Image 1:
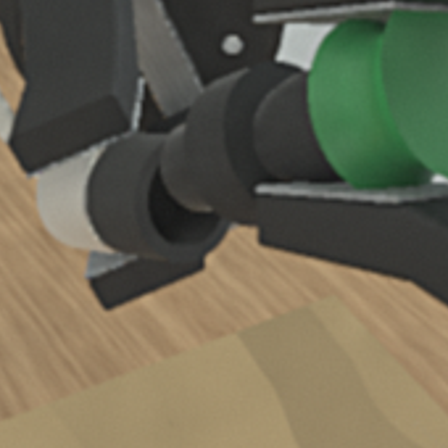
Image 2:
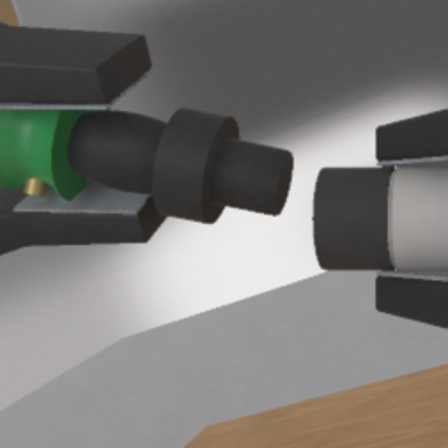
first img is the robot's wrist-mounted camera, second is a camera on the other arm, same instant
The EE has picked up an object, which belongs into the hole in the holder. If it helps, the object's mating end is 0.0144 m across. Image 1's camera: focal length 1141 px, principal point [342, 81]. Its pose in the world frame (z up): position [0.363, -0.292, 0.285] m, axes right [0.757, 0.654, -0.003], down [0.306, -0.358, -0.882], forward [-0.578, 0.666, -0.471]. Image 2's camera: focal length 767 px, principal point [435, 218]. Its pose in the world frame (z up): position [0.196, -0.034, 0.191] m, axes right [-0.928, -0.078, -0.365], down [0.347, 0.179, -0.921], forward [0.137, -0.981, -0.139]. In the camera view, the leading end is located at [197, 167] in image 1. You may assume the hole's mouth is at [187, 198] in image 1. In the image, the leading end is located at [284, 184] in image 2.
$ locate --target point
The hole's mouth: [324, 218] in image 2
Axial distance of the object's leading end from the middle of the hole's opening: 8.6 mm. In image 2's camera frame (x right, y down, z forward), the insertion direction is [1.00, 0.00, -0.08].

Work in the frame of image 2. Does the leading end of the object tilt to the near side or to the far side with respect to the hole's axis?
far side
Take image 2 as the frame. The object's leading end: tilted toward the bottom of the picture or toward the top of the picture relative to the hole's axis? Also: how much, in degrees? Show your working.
Leading end at [284, 184]
50 mm back along its center line: [51, 136]
If it were straight, that would be at [56, 184]
The difference has a component of 47.9 px toward the top of the picture
At about 4.71 px/mm, that's 47.9 / 4.71 = 10.2 mm
Its rear end leans asin(10.2 / 50) = 12° that way, so its leading end points toward the bottom of the picture
=> 12 degrees down
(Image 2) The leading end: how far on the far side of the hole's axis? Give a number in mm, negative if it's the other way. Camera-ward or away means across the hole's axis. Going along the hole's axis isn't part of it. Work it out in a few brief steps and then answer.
Image 2: leading end at [284, 184], hole at [324, 218]
Image 1: leading end at [197, 167], hole at [187, 198]
Let g be the gap along the axis, d the offset away from image 2's camera, and s the offset downward in image 2
s ≈ -7.2 mm
In image 2 it looks 8.2 mm out along the axis: 0.98 g - 0.22 d - 0.01 s = 8.2
In image 1 it looks -5.0 mm across the axis (down is positive): 0.61 d + 0.79 s = -5.0
Solving: g = 8.5 mm, d = 1.1 mm
=> 1.1
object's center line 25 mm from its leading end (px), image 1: [295, 135]
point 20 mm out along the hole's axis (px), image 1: [266, 204]
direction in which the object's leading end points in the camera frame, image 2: [0.98, 0.20, 0.00]
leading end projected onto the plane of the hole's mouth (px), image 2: [325, 184]
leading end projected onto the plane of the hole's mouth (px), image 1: [164, 165]
